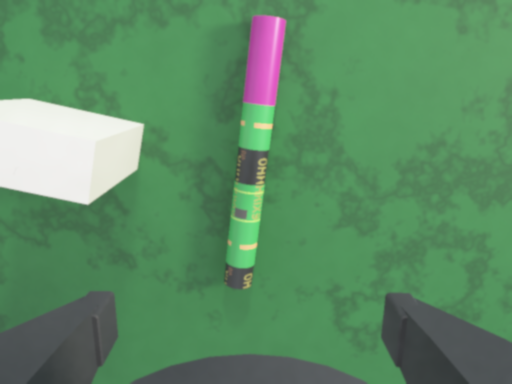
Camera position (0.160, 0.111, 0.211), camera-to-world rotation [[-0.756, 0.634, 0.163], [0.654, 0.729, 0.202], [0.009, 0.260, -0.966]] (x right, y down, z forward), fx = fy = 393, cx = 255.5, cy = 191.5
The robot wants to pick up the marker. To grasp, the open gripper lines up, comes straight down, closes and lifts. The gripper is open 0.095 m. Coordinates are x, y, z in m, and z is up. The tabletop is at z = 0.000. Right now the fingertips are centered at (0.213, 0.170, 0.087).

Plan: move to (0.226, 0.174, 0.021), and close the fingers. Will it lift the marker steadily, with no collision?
No.

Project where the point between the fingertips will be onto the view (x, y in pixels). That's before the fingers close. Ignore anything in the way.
(237, 266)

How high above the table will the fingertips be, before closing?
0.021 m

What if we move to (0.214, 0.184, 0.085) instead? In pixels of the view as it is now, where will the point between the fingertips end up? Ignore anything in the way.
(271, 341)
